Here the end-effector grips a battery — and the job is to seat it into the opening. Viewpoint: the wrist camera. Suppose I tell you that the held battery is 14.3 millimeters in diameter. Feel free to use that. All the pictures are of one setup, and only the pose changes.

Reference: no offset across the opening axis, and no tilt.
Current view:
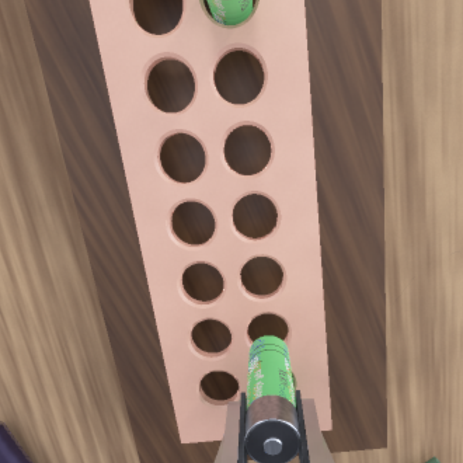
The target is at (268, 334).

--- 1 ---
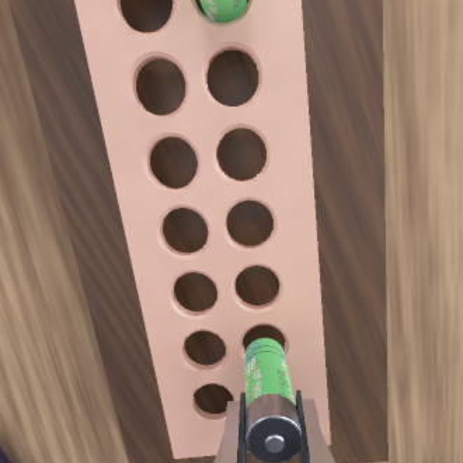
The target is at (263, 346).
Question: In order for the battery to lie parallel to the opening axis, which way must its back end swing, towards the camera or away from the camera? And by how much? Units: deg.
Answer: Away, 2°

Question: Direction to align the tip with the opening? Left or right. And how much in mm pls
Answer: 0 mm
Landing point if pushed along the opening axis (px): (264, 345)

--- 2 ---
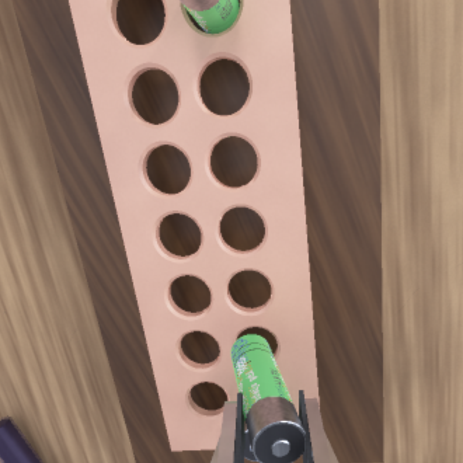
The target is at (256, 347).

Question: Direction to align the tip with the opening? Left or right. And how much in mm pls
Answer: Right, 2 mm
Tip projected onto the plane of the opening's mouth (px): (253, 335)

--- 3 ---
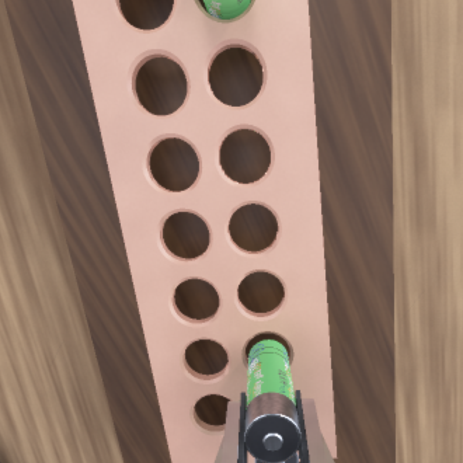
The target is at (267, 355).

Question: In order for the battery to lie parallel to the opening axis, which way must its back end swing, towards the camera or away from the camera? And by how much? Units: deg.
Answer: Away, 3°

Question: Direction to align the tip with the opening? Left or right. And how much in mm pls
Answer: 0 mm
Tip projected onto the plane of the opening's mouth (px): (268, 355)

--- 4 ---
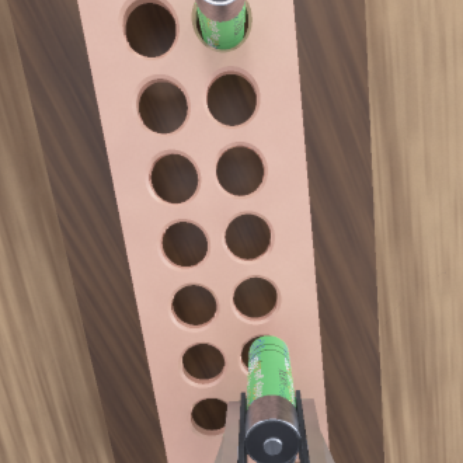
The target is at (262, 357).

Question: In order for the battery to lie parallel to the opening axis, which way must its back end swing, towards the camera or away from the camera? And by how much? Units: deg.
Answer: Towards, 4°

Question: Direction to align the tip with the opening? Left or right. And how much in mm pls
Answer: Left, 3 mm
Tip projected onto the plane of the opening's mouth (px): (266, 343)

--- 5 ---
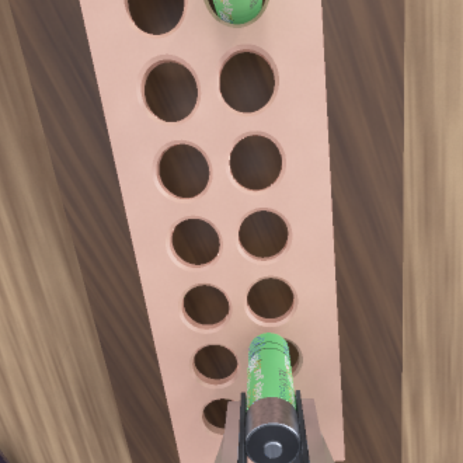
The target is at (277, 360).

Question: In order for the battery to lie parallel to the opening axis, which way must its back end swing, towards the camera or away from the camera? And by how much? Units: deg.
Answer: Towards, 2°

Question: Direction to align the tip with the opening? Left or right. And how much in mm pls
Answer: Right, 3 mm
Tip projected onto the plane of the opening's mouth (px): (268, 347)

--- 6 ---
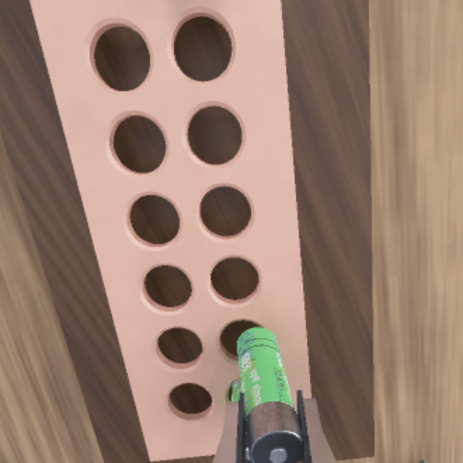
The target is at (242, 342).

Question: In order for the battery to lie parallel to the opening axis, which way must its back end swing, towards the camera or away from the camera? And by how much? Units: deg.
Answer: Towards, 6°

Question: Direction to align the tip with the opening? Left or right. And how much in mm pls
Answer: Left, 5 mm
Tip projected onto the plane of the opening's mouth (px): (256, 342)

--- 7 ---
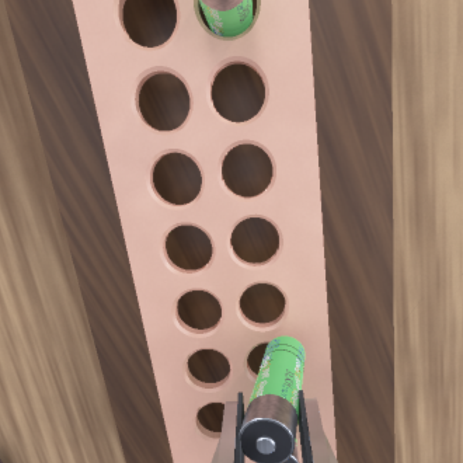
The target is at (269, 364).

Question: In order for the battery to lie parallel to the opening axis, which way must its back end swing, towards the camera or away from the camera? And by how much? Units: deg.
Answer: Away, 1°

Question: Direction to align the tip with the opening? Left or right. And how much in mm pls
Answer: Left, 6 mm
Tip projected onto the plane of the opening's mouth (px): (284, 349)
